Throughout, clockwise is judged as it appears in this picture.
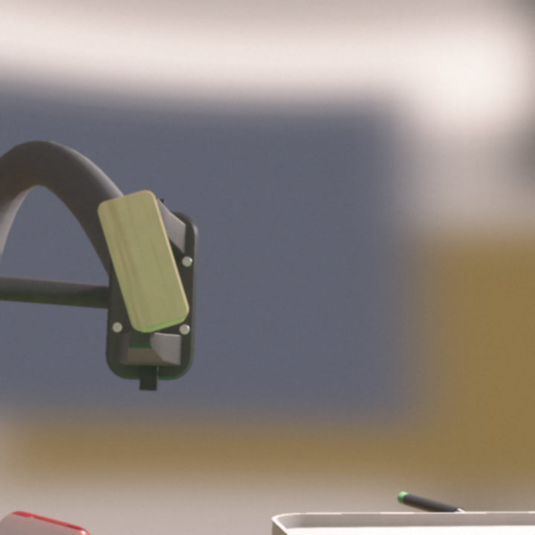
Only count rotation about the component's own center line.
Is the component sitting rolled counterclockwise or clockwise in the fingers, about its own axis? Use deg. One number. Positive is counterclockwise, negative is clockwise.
19
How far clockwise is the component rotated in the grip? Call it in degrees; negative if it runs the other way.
-19
